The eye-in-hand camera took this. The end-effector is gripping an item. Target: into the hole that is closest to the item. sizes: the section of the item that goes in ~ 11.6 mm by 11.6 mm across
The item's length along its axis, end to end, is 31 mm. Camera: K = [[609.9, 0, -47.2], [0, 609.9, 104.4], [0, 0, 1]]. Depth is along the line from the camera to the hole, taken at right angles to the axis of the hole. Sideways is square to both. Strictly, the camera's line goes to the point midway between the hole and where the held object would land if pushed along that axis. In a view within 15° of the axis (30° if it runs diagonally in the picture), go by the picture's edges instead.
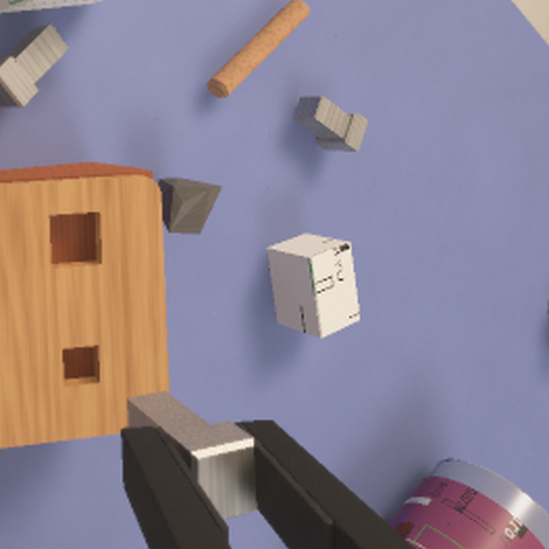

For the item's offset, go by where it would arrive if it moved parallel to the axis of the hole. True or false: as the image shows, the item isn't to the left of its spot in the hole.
True

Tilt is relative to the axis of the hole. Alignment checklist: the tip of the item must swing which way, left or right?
right
